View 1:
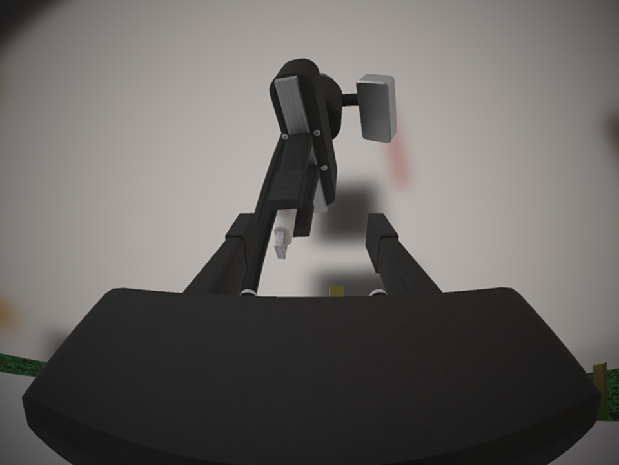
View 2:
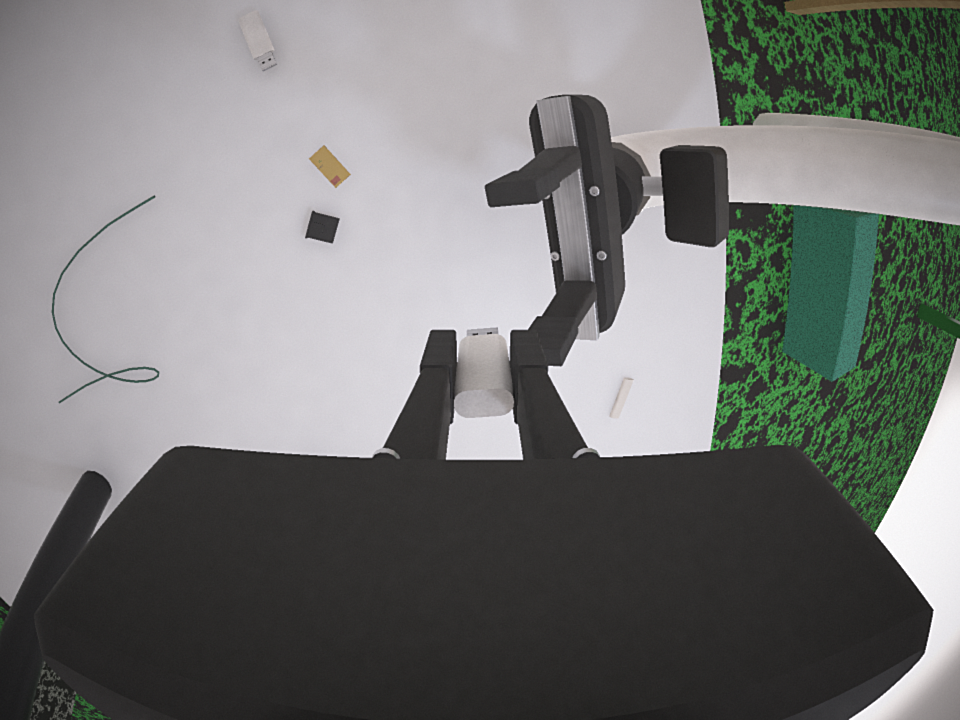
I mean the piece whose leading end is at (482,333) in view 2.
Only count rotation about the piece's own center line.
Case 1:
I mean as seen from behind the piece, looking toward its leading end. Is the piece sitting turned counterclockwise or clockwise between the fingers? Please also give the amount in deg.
counterclockwise, 5°
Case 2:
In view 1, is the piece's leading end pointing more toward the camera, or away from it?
toward
